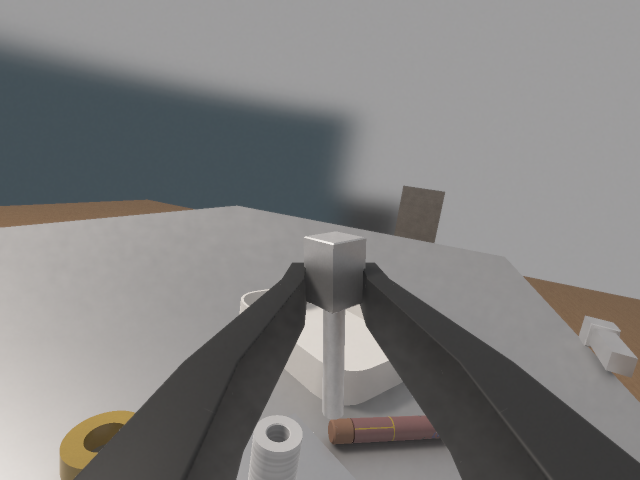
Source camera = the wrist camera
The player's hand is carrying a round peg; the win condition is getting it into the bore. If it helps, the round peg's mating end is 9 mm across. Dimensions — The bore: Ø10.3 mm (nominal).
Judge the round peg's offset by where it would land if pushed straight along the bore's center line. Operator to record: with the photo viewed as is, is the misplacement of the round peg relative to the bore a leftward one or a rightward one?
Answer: Rightward
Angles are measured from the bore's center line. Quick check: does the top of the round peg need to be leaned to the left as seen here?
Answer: No.
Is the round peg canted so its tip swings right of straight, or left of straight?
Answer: Right
